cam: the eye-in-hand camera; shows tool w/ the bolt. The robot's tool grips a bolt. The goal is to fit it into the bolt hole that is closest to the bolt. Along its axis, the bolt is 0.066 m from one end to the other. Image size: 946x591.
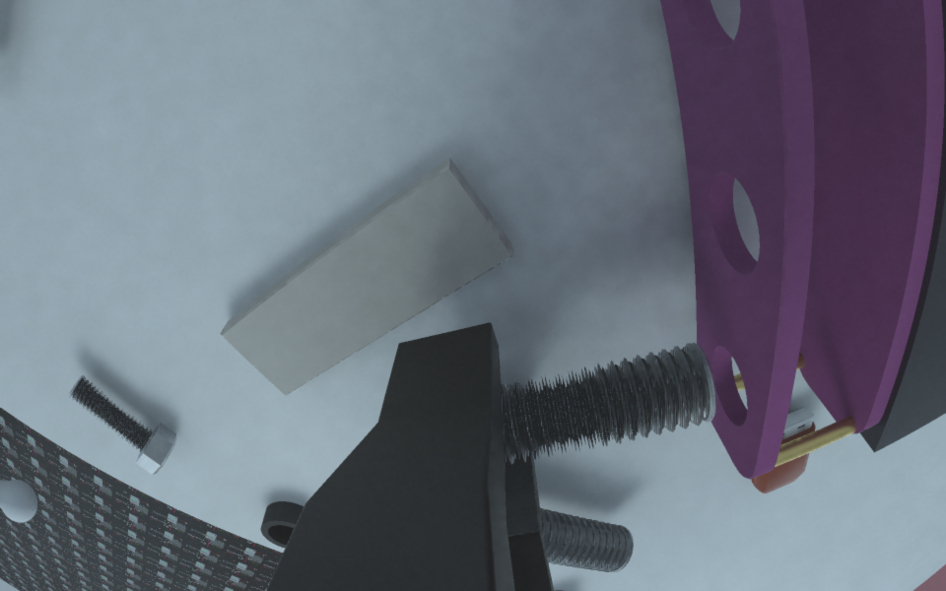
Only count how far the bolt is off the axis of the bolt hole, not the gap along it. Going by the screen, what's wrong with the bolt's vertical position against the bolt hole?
It's high
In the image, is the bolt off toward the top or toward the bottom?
Top
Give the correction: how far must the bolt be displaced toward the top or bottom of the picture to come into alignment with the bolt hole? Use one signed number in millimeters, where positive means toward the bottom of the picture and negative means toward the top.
+3.1 mm
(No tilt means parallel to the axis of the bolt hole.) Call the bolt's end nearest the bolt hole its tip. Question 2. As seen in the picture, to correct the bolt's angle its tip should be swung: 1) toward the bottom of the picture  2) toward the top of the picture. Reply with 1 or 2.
2
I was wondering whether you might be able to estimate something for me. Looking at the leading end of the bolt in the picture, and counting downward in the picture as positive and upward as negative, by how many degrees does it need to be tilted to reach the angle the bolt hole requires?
-3°
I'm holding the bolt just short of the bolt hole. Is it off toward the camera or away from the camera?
It's off toward the camera.
